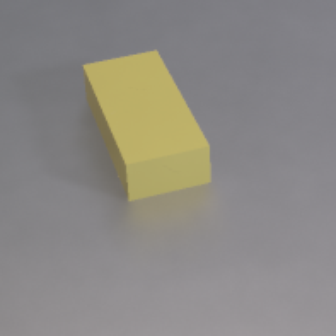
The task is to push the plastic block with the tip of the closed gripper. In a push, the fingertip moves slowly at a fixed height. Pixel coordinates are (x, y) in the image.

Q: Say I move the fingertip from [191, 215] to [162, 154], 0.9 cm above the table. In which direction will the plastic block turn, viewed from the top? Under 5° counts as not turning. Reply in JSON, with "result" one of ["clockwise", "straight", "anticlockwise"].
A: {"result": "straight"}
